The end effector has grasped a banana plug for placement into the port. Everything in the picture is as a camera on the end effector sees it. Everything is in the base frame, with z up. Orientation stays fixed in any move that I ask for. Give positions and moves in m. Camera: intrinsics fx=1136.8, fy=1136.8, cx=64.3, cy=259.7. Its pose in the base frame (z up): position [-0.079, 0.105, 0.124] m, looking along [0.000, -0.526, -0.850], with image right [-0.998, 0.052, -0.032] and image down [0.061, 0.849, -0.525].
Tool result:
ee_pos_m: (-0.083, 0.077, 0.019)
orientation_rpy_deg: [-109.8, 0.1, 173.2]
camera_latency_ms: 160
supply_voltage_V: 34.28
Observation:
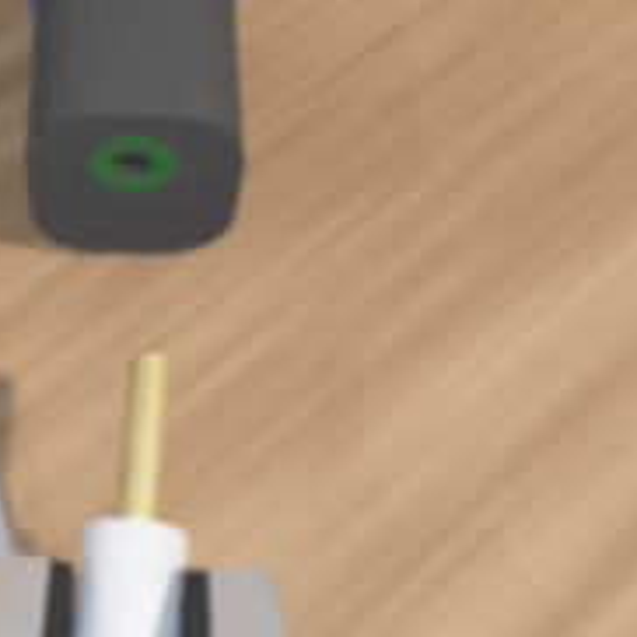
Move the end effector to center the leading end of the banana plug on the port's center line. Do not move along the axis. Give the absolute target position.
(-0.081, 0.077, 0.018)

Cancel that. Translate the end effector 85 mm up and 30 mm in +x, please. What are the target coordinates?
(-0.053, 0.077, 0.104)
